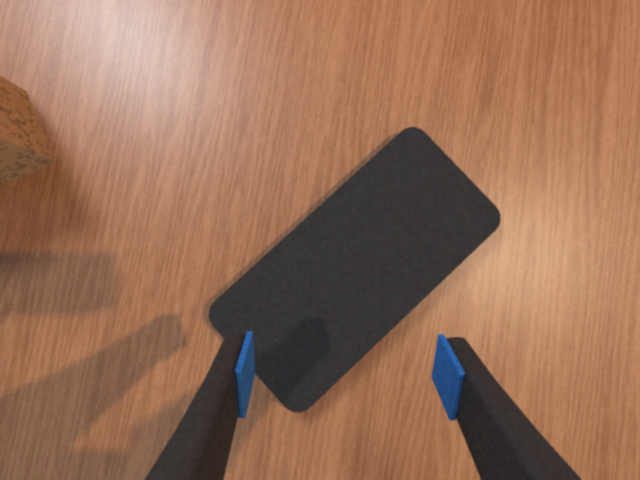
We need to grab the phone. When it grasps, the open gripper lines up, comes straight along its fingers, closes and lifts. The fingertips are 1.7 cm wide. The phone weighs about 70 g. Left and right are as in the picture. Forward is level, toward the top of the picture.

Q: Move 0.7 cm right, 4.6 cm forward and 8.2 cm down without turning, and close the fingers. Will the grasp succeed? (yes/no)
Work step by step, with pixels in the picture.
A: Open fingertips: (292, 232) and (395, 234)
Their height above the table: -0.9 cm
Way in: a finger hits the phone at (406, 264).
Answer: no
